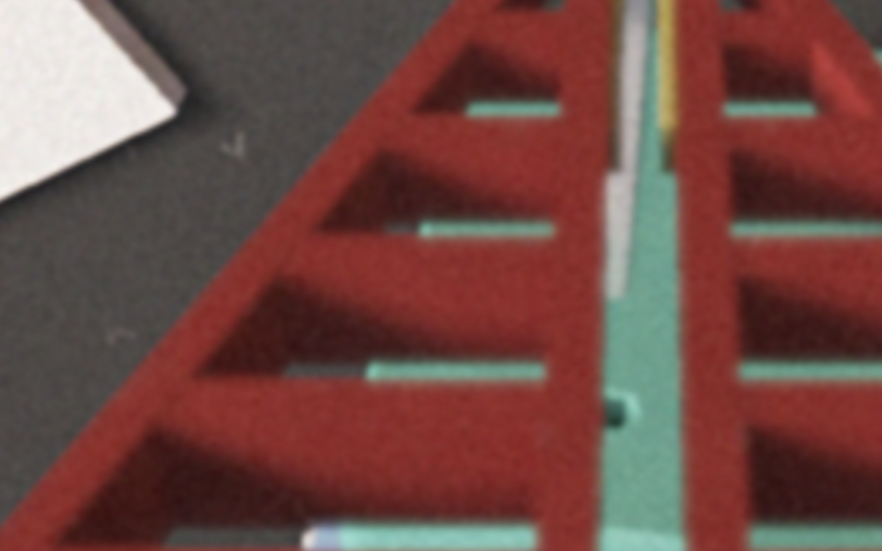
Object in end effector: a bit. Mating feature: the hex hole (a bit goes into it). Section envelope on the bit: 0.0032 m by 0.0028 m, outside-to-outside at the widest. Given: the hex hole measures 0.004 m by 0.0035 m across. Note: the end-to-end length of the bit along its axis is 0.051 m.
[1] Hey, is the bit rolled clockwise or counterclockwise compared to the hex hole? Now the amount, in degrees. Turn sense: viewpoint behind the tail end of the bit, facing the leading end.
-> Unclear from this view: probably between 3° counterclockwise and 30° counterclockwise. I'd look again from closer, or from another side.
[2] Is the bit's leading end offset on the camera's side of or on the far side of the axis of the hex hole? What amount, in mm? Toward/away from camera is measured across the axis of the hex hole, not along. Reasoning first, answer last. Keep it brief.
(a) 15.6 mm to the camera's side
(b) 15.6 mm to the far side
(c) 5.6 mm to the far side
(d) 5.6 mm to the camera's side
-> Leading end at (614, 286), hex hole at (612, 409)
Gap along the axis ≈ 8.8 mm
Pushed straight in, it lands at (614, 359)
Its miss has a component of 49.7 px away from the camera
Scale that way ≈ 8.84 px/mm
Offset = 49.7 / 8.84 = 5.6 mm
Final answer: c
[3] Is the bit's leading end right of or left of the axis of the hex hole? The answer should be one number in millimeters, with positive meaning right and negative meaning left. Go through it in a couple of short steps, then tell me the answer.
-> Leading end at (614, 286), hex hole at (612, 409)
Gap along the axis ≈ 8.8 mm
Pushed straight in, it lands at (614, 359)
Its miss has a component of 1.8 px right
Scale that way ≈ 11.41 px/mm
Offset = 1.8 / 11.41 = 0.2 mm
Final answer: 0.2
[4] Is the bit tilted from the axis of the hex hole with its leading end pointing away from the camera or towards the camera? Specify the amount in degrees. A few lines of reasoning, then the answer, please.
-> Leading end at (614, 286)
20 mm back along its center line: (628, 108)
If it were straight, that would be at (614, 106)
The difference has a component of 1.6 px towards the camera
At about 7.97 px/mm, that's 1.6 / 7.97 = 0.2 mm
Its tail end leans asin(0.2 / 20) = 1° that way, so its leading end points away from the camera
Final answer: away, 1°
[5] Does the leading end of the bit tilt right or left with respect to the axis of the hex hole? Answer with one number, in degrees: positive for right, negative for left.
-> -3
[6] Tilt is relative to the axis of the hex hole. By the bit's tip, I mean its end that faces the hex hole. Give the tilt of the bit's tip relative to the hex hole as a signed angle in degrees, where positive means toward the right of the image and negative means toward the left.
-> -3°
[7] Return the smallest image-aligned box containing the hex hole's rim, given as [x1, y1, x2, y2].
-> [590, 392, 634, 426]
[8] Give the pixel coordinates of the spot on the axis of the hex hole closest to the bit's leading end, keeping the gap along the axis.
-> (612, 335)
